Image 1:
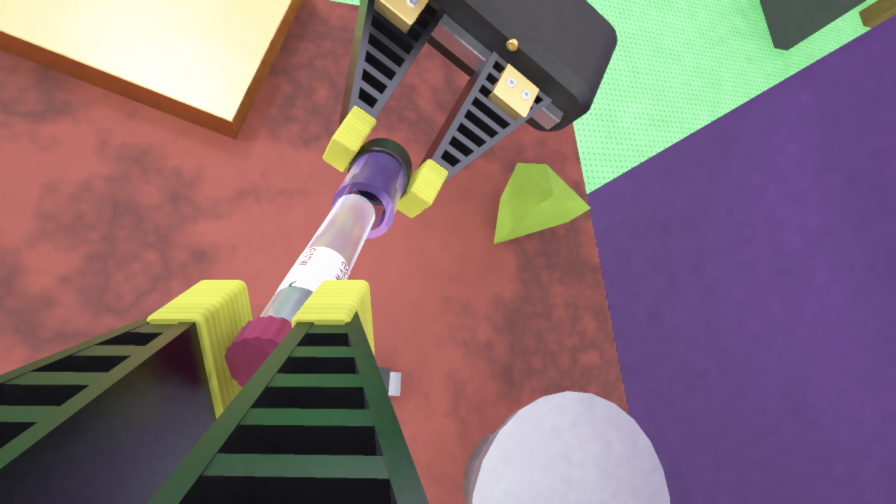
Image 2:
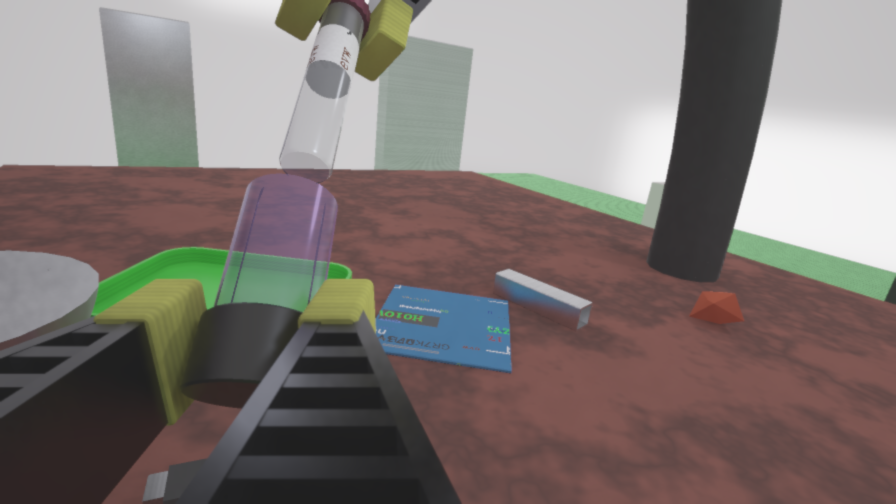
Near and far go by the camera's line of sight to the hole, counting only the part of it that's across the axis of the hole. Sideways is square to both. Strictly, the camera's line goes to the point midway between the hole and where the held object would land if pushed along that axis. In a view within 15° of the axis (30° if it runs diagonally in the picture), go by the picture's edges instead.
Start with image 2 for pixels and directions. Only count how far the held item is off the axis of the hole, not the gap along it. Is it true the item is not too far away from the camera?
Yes
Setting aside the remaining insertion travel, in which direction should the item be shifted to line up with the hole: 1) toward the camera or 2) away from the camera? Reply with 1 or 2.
2
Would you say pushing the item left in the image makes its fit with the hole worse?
No
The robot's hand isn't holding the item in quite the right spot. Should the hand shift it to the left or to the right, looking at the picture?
It should shift it to the left.
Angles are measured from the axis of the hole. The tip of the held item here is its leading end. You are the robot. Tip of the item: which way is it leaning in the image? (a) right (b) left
b
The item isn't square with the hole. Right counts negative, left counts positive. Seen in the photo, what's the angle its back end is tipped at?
-2°
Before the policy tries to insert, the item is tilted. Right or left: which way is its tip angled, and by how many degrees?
Left, 2 degrees
